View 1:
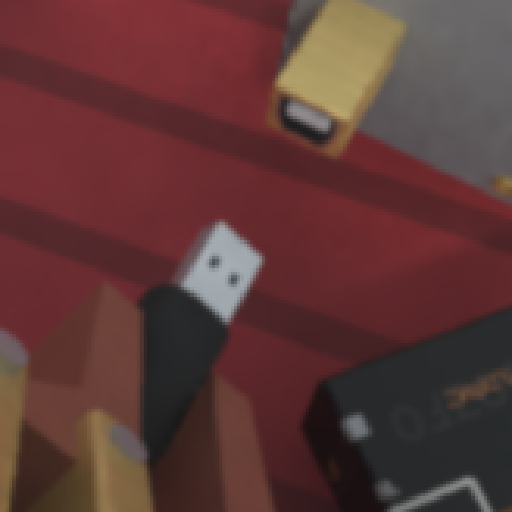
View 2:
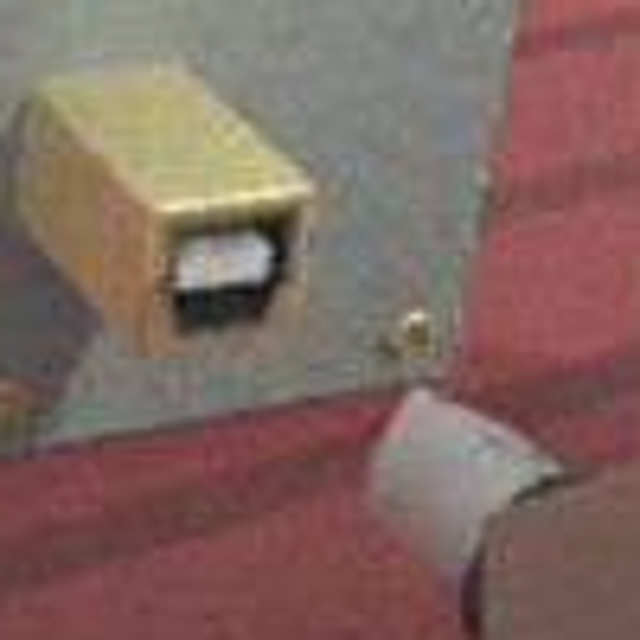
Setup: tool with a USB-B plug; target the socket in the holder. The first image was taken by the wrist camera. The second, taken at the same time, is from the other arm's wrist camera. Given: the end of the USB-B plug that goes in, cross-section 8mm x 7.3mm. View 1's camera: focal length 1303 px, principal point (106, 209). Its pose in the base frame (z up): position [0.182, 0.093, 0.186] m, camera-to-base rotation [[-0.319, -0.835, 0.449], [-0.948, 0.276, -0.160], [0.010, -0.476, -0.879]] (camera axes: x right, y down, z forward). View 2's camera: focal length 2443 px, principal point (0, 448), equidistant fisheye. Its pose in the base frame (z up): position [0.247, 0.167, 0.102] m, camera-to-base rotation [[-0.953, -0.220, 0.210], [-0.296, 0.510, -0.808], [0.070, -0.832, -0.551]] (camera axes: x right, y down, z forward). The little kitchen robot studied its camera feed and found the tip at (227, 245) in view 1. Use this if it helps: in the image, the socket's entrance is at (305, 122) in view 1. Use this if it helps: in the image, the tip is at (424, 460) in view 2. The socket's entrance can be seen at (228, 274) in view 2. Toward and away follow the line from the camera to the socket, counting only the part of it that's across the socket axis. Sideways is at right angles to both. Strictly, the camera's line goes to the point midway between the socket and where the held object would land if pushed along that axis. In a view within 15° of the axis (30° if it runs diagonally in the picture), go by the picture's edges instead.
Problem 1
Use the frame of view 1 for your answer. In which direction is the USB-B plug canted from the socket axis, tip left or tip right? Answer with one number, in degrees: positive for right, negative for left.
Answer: -1.3

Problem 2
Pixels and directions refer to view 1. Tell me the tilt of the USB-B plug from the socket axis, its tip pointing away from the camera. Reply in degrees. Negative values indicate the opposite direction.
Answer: 5.1

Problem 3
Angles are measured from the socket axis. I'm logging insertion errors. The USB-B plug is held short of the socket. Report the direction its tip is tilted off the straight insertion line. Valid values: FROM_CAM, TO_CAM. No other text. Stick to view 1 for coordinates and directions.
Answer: FROM_CAM

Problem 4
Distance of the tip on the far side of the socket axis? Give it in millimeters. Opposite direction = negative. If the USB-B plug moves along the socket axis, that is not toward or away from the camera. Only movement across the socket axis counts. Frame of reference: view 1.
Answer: -1.0

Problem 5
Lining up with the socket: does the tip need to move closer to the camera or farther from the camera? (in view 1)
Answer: farther

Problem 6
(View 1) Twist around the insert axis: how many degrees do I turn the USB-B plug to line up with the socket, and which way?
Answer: 29.3°, counterclockwise

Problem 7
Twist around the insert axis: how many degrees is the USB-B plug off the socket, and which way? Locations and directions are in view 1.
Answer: 29.3°, clockwise
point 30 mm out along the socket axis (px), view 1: (204, 284)
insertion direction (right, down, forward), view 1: [0.51, -0.75, 0.41]
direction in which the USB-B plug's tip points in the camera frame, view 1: [0.48, -0.73, 0.49]
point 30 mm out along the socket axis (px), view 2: (480, 536)
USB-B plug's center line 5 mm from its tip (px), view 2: (475, 501)
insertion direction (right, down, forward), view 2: [-0.39, -0.53, 0.75]
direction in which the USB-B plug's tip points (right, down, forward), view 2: [-0.43, -0.45, 0.78]
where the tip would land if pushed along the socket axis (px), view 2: (230, 260)
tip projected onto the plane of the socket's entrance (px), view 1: (306, 118)
